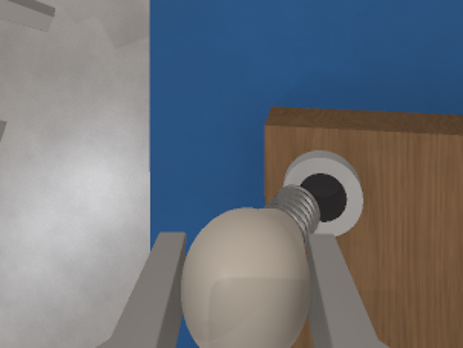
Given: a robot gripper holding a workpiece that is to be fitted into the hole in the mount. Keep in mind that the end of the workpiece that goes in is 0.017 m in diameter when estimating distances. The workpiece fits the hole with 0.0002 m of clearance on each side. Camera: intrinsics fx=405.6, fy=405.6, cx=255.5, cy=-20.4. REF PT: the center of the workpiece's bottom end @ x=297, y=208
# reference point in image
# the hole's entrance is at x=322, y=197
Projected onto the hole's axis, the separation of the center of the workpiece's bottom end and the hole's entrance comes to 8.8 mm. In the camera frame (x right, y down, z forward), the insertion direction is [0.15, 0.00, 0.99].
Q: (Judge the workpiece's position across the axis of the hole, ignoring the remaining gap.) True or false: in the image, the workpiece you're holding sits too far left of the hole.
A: True

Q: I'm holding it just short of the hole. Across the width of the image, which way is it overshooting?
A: To the left.

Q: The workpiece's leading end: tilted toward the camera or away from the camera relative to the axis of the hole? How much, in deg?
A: 1 deg toward

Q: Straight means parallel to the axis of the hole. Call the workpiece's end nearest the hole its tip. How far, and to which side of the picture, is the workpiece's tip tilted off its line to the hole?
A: 18° to the right

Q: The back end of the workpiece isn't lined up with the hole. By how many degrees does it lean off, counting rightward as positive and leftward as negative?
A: -18°
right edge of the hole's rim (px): x=346, y=200
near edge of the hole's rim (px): x=323, y=173
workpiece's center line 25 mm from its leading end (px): x=266, y=253
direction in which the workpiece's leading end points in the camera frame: [0.45, -0.01, 0.89]
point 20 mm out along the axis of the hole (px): x=322, y=231
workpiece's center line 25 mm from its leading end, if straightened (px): x=292, y=258
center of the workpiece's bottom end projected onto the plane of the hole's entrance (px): x=298, y=195
